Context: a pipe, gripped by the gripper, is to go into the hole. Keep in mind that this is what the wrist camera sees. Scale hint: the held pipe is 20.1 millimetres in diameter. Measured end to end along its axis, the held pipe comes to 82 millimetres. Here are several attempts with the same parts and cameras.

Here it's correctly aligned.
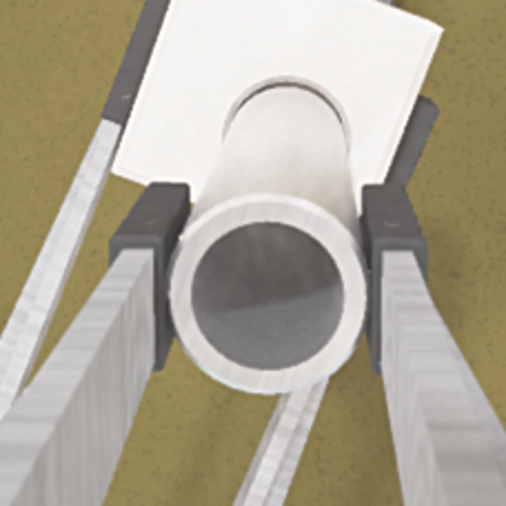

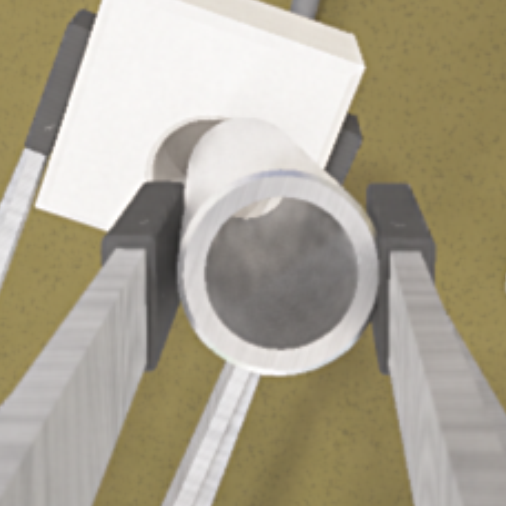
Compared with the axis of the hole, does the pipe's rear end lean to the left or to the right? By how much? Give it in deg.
right, 2°
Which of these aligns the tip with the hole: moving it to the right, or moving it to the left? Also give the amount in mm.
left, 6.3 mm
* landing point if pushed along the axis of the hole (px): (246, 166)
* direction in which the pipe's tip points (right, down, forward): [-0.06, -0.04, 1.00]

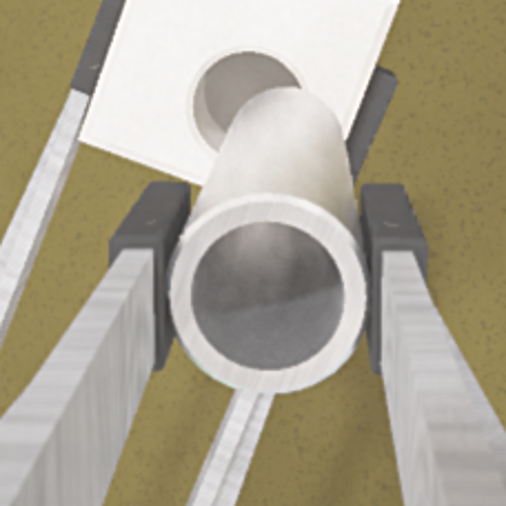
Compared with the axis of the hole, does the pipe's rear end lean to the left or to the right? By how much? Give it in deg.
0°
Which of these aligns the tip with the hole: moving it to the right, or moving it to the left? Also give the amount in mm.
left, 7.1 mm
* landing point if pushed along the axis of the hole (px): (287, 134)
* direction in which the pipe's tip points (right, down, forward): [0.04, -0.13, 0.99]

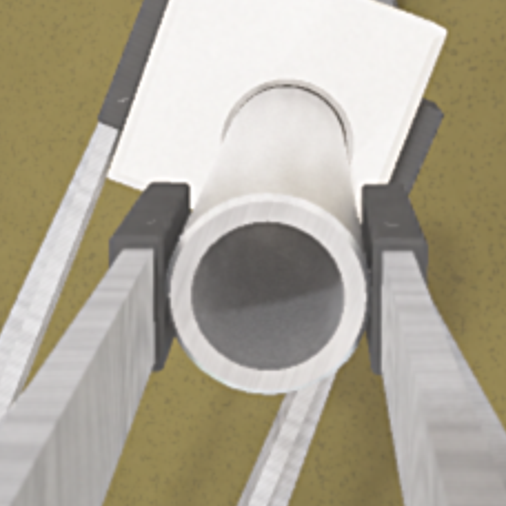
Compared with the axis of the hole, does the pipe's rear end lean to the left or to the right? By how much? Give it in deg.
0°
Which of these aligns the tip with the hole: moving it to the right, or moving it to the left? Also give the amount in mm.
right, 0.3 mm
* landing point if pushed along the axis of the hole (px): (285, 144)
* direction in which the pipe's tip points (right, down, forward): [0.04, -0.13, 0.99]

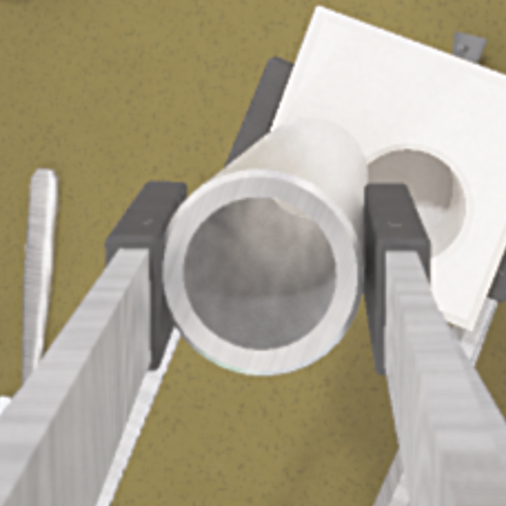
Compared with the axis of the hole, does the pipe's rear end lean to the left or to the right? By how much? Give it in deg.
left, 2°
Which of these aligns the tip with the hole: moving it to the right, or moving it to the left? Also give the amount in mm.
right, 17.2 mm
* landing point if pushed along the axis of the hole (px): (310, 170)
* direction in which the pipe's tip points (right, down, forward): [0.10, -0.04, 0.99]

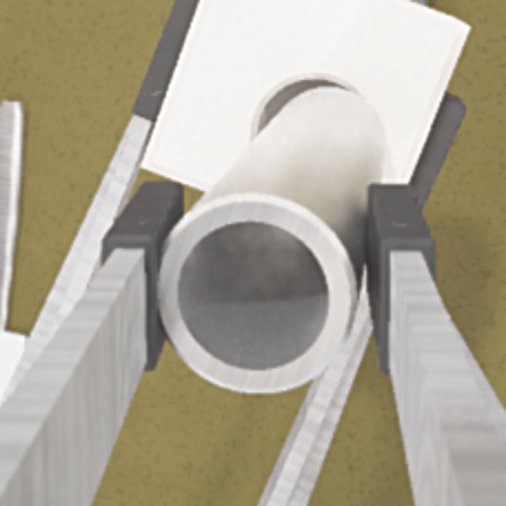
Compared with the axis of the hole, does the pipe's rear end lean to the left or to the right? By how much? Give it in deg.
left, 4°
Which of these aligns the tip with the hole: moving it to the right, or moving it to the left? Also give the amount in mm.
left, 2.7 mm
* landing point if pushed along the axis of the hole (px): (329, 137)
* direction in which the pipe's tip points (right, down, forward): [0.15, -0.13, 0.98]
